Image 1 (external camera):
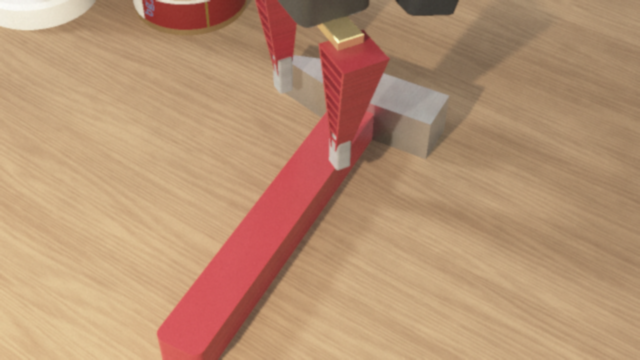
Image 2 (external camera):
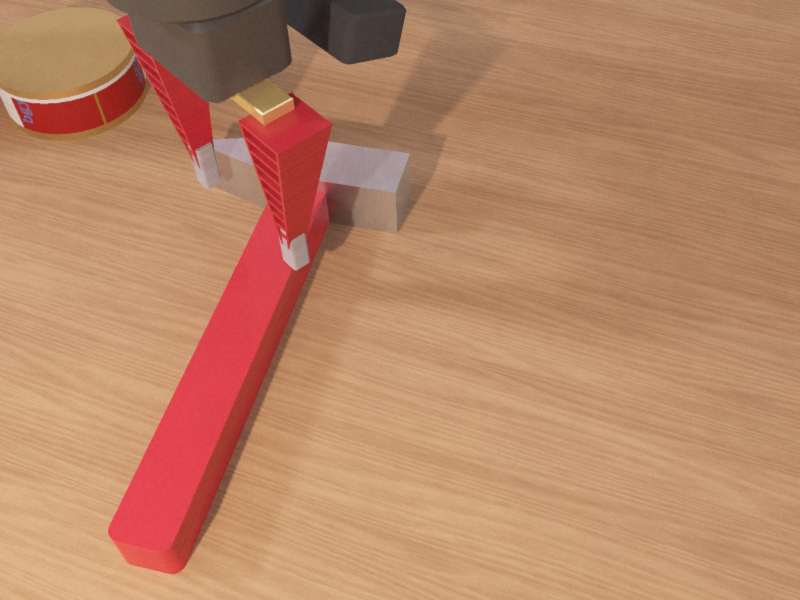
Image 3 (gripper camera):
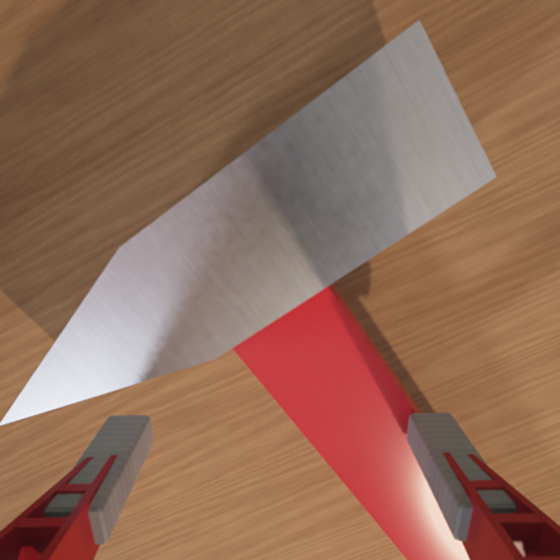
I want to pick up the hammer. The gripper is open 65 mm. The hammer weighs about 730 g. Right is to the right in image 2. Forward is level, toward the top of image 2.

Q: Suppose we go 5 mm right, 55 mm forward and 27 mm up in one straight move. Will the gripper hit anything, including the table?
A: Yes
